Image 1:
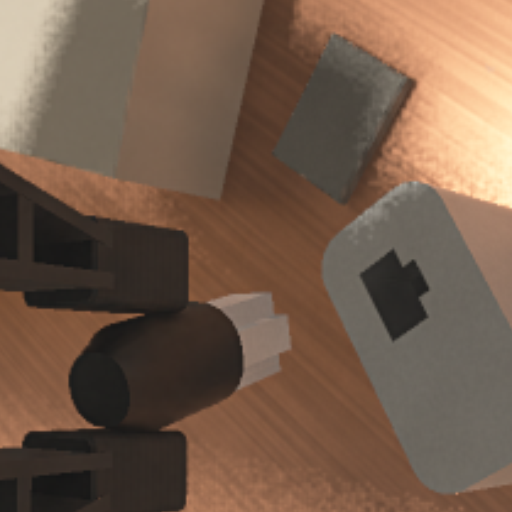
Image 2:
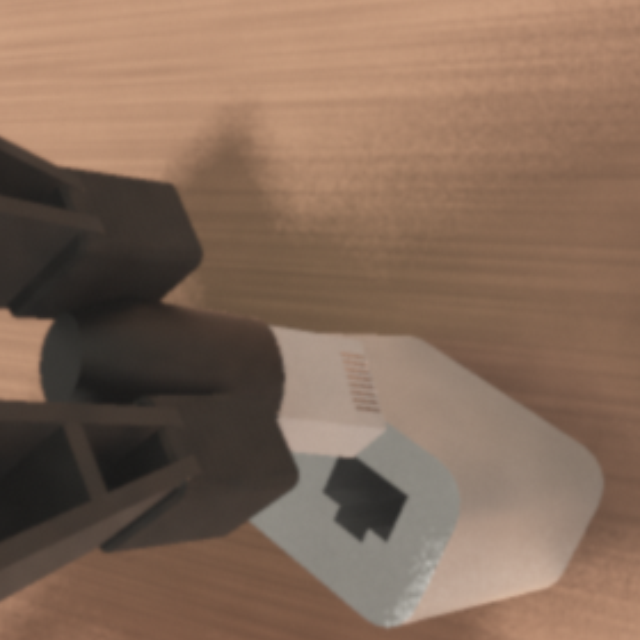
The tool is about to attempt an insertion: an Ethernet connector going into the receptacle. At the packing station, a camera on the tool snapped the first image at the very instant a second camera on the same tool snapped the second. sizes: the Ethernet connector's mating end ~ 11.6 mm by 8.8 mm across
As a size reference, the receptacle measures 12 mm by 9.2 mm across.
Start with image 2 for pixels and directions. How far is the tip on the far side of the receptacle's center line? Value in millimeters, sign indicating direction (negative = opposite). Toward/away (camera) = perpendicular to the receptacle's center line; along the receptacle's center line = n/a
-11
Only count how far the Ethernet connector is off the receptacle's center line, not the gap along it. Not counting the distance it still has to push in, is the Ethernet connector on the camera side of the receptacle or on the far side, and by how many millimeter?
On the camera side, 11 mm.
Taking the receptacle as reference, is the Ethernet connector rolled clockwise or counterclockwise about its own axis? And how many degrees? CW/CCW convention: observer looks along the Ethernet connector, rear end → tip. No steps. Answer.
clockwise, 31 deg
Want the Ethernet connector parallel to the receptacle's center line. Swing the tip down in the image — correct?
no
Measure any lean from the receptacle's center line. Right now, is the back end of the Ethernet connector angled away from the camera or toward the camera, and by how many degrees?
Away from the camera, 13 degrees
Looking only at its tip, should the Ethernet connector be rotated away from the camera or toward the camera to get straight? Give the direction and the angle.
Away from the camera, 13°
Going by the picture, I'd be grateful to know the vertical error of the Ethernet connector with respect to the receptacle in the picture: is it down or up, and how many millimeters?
Up, 11 mm
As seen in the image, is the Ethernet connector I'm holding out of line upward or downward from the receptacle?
upward
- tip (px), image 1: (257, 332)
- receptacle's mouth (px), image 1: (393, 295)
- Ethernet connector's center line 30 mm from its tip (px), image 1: (135, 376)
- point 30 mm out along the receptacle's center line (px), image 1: (266, 280)
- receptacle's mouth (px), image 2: (364, 494)
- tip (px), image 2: (358, 399)
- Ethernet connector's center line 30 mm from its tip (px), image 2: (125, 368)
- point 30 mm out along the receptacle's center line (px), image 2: (196, 514)
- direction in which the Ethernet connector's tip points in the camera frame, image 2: [0.79, 0.11, 0.61]
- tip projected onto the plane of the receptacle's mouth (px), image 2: (427, 397)
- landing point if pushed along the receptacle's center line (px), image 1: (312, 335)
